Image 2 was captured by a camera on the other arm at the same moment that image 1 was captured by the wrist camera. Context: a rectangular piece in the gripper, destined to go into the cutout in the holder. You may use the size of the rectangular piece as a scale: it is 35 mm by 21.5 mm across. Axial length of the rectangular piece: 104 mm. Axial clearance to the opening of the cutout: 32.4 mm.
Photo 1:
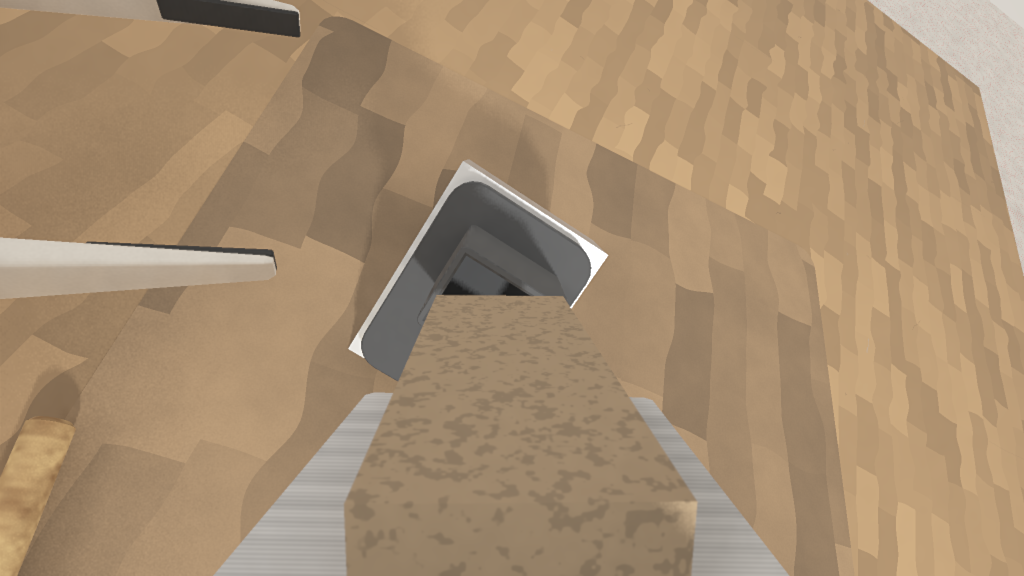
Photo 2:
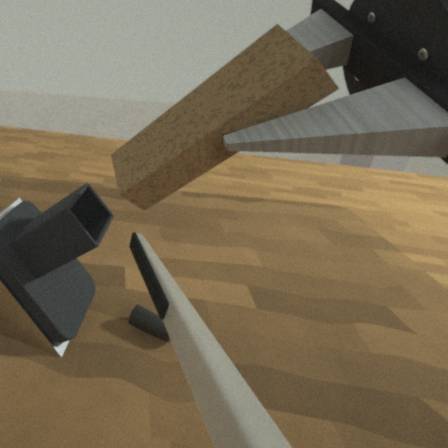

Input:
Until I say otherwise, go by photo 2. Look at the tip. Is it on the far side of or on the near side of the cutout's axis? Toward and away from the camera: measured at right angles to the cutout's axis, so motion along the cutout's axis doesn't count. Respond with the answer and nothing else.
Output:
Near side

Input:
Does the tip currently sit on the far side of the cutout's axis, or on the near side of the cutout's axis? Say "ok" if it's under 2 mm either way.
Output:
Near side

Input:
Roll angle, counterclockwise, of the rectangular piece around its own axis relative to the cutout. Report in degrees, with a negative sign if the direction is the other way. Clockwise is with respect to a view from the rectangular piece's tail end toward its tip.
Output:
32

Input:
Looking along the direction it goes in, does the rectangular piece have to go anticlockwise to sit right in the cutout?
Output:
No

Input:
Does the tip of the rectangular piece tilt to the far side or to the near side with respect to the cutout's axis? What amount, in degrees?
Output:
1 degree to the far side
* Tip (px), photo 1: [499, 333]
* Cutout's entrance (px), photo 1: [495, 318]
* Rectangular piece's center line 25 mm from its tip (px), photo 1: [501, 361]
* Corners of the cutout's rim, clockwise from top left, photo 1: [466, 256], [564, 317], [523, 377], [425, 319]
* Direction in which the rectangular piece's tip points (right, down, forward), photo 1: [-0.04, -0.18, 0.98]
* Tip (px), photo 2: [126, 181]
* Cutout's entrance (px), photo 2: [92, 212]
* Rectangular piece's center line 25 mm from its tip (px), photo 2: [161, 157]
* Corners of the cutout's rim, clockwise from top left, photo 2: [89, 186], [111, 214], [96, 241], [71, 209]
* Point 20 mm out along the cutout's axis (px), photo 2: [116, 197]
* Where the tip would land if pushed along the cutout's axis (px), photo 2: [86, 206]
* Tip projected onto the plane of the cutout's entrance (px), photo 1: [500, 303]

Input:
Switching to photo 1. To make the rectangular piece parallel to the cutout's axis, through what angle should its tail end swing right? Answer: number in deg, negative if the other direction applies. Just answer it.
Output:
-1
